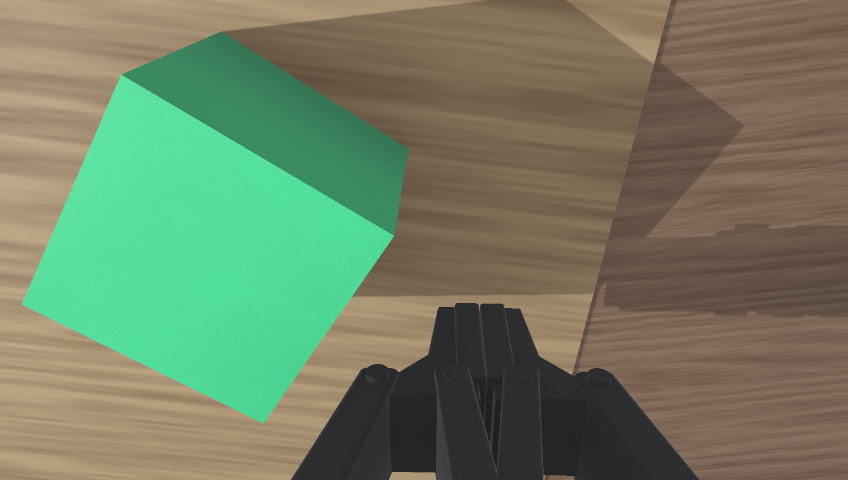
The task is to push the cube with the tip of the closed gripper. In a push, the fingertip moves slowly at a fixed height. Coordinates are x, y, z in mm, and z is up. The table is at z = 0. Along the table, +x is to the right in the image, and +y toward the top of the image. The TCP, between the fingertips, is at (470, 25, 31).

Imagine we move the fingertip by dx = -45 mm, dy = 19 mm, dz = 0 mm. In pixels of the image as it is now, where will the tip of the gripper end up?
(286, 271)

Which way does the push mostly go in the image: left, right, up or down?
left

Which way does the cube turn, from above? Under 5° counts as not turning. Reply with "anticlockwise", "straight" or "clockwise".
clockwise

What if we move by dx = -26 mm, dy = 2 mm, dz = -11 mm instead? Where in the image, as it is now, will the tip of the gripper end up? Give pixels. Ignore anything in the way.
(376, 308)

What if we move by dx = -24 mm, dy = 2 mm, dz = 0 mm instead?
(379, 331)

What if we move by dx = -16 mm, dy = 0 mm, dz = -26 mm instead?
(417, 288)
